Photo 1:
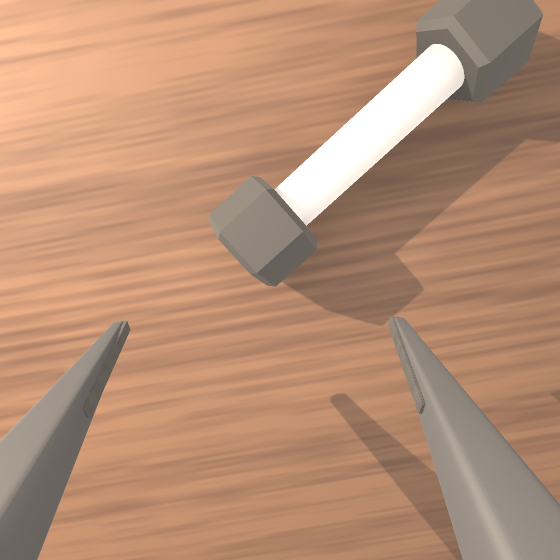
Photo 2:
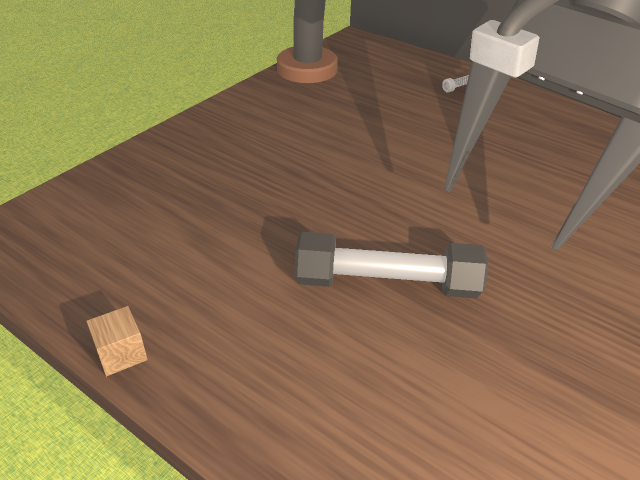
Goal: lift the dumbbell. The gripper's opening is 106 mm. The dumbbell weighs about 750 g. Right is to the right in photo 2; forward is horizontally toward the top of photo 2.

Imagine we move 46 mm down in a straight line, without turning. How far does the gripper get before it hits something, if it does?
All the way
